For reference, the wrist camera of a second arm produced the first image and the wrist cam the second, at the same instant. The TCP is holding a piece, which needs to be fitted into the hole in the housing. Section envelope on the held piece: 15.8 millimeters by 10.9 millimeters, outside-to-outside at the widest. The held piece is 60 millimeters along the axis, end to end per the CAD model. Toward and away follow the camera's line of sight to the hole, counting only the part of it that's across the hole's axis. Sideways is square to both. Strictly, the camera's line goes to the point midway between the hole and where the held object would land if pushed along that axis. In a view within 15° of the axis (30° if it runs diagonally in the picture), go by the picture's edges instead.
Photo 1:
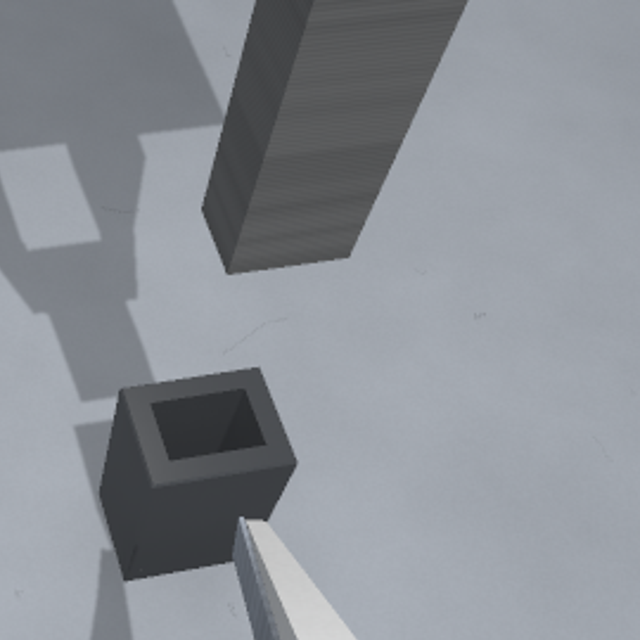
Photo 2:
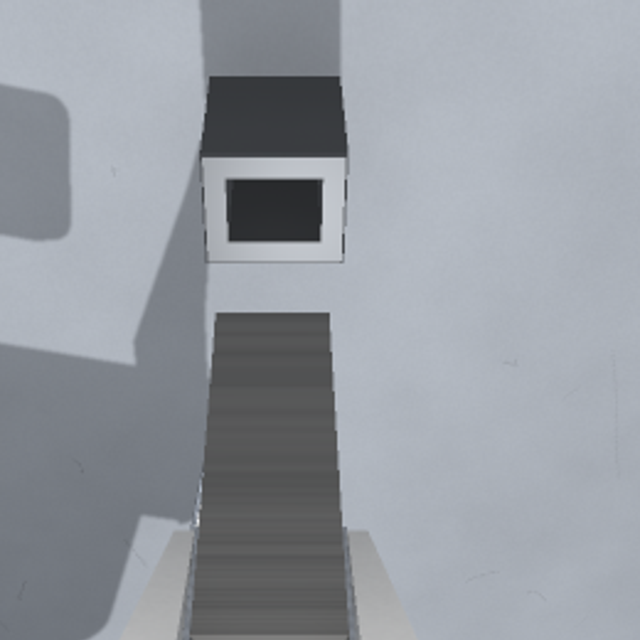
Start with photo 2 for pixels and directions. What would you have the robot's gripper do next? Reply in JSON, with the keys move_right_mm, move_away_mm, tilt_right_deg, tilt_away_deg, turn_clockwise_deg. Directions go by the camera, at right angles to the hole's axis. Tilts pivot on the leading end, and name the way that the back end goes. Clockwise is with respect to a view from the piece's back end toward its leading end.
{"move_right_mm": 0.0, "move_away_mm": 0.0, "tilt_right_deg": 0, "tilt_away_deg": 0, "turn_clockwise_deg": 0}
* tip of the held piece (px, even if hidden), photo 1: (273, 236)
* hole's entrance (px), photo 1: (207, 423)
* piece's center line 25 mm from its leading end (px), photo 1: (338, 53)
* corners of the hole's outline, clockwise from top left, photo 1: (150, 403), (244, 388), (266, 445), (169, 461)
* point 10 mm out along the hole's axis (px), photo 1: (221, 386)
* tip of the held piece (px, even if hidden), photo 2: (272, 344)
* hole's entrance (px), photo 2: (274, 211)
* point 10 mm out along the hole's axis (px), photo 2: (274, 240)
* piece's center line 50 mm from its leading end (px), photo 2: (270, 603)
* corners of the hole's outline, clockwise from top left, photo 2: (225, 178), (323, 178), (321, 243), (227, 243)
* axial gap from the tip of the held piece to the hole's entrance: 40.6 mm
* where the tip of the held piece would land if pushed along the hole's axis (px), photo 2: (274, 211)
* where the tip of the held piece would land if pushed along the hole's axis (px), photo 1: (207, 424)
